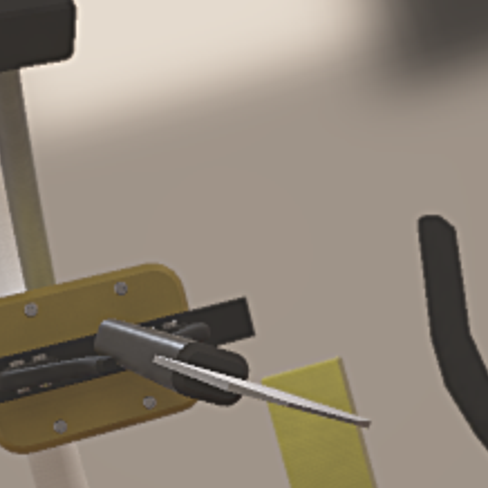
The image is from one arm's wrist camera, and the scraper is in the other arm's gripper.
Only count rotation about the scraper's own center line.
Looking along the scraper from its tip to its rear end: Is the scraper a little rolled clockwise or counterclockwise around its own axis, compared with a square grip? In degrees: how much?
Clockwise, 30 deg

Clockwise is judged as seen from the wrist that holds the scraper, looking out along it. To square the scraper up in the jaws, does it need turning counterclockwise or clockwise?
Clockwise
